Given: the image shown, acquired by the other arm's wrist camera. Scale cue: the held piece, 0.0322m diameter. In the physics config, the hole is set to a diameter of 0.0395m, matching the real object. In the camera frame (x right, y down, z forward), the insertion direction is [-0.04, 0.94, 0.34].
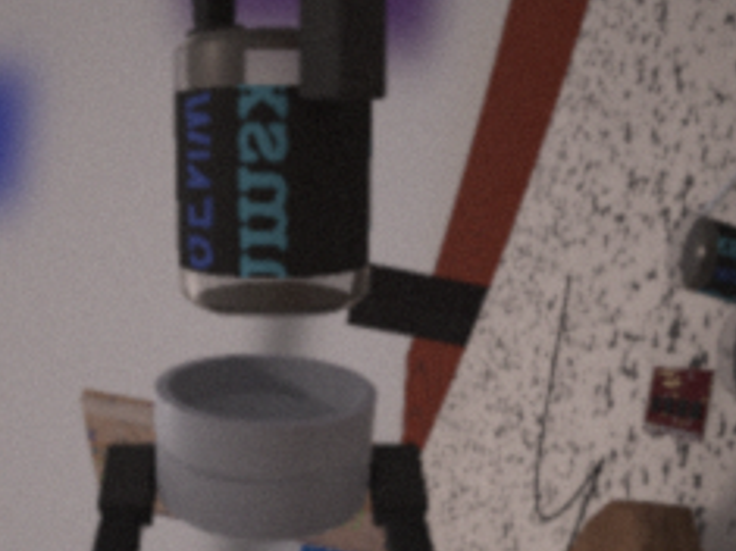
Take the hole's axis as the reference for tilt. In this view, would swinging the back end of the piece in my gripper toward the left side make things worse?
Yes

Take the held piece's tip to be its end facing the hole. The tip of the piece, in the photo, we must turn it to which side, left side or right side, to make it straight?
left

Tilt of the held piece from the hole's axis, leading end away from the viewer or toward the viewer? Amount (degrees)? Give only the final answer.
away, 1°

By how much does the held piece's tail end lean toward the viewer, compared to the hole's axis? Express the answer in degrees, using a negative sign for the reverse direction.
1

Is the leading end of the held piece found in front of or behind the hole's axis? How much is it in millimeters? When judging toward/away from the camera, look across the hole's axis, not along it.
in front, 14.3 mm
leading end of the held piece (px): (274, 297)
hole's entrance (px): (266, 384)
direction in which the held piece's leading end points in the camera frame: [0.01, 0.93, 0.36]
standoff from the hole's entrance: 20.7 mm
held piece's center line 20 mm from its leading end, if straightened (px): (278, 181)
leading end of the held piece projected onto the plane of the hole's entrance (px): (269, 410)
